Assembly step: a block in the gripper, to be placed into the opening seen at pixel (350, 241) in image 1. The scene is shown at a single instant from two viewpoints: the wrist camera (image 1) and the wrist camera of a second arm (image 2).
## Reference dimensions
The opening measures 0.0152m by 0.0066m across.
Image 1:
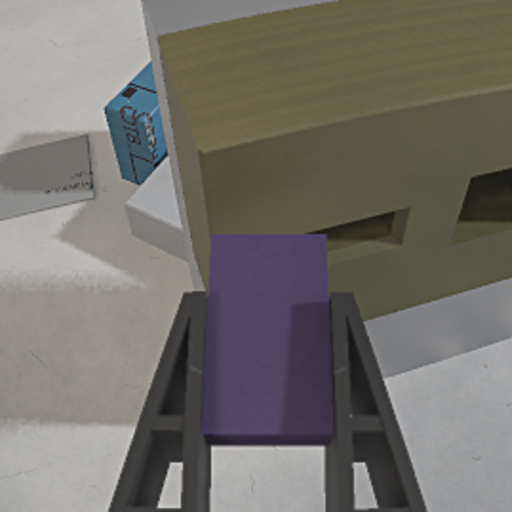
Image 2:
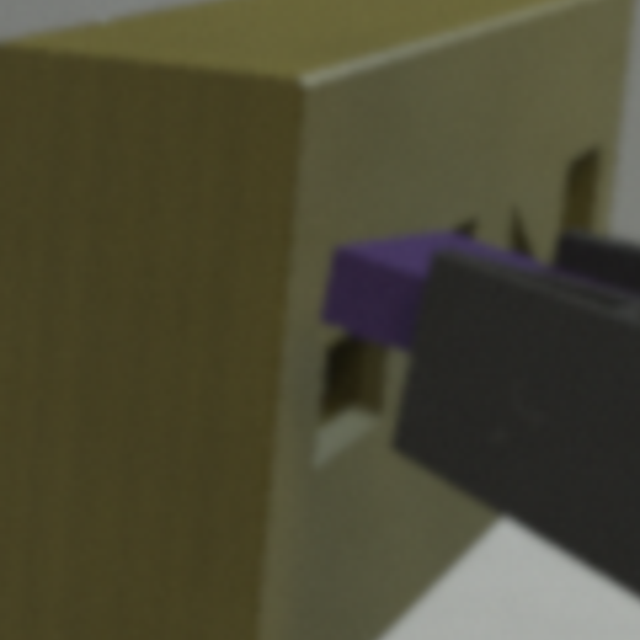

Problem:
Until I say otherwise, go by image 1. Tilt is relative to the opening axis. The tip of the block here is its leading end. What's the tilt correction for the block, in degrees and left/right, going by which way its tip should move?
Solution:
19° left

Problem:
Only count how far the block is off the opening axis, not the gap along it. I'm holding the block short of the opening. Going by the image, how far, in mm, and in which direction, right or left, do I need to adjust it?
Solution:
10.2 mm, right

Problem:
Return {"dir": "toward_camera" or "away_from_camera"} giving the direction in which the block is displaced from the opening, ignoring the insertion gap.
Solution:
{"dir": "toward_camera"}
